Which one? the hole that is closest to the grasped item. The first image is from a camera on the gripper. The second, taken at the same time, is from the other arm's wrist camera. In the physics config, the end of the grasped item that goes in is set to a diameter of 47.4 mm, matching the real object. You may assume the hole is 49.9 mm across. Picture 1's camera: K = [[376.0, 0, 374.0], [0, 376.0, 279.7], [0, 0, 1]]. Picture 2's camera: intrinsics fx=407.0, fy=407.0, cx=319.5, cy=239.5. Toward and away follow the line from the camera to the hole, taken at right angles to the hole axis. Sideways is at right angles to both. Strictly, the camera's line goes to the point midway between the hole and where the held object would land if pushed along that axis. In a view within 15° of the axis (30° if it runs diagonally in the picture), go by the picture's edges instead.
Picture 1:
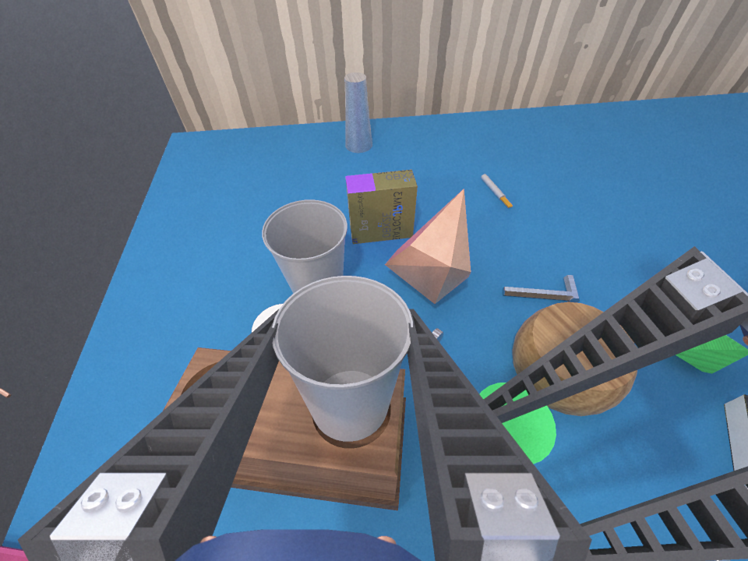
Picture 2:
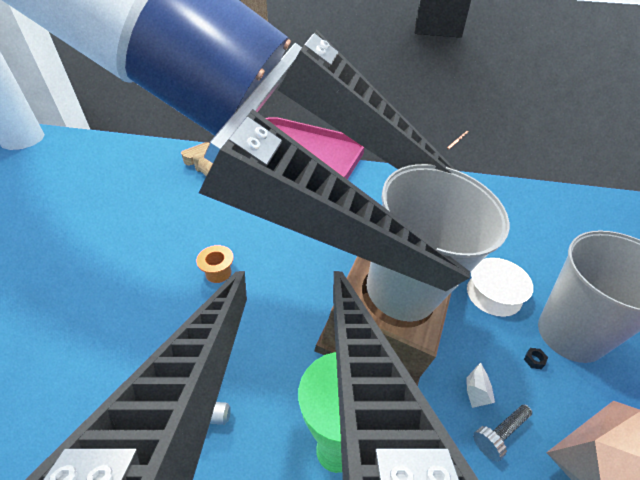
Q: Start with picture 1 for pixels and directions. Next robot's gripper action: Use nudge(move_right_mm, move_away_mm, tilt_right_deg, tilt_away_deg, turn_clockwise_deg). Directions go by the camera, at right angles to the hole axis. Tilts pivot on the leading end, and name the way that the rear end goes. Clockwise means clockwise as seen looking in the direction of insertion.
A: nudge(0.6, -0.8, 0, 0, 0)

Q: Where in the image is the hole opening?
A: [351, 408]

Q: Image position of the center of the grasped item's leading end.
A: [350, 403]

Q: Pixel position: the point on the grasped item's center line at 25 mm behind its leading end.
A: [348, 382]

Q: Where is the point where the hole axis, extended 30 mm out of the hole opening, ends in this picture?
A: [349, 383]

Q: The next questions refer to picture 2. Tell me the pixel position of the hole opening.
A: [398, 294]

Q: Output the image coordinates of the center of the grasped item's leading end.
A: [401, 289]

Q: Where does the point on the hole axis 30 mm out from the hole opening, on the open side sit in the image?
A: [412, 267]

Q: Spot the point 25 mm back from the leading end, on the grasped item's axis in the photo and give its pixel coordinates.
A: [413, 266]

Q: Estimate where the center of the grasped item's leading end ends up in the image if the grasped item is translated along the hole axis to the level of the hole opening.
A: [399, 294]

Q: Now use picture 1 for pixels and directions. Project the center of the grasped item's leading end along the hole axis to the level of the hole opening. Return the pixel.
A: [350, 407]
